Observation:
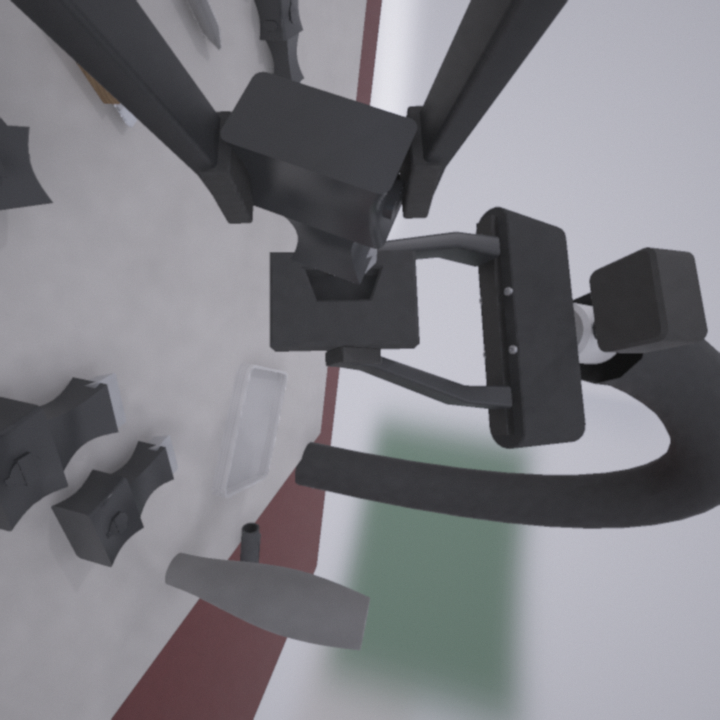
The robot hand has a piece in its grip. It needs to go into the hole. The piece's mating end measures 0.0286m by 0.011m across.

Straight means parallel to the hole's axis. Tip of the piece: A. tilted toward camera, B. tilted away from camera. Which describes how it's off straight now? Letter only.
A
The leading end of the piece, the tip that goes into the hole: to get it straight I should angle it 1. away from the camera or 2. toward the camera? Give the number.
1
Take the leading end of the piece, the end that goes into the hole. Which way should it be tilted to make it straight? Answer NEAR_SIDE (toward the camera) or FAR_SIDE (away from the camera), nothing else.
FAR_SIDE
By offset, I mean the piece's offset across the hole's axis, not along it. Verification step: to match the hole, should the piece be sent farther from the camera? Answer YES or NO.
NO
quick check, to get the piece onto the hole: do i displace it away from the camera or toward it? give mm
toward the camera, 2.6 mm
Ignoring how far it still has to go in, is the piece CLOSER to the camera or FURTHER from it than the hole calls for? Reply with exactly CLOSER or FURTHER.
FURTHER
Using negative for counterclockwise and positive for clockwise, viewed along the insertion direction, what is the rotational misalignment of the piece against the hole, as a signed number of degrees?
+24°
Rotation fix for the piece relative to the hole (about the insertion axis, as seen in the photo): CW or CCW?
CCW
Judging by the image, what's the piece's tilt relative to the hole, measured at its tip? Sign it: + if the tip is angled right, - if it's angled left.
2°
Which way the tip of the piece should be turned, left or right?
It should be turned to the left.
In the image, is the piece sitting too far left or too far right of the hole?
Left
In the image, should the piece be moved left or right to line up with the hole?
Right
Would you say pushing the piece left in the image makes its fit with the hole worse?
Yes
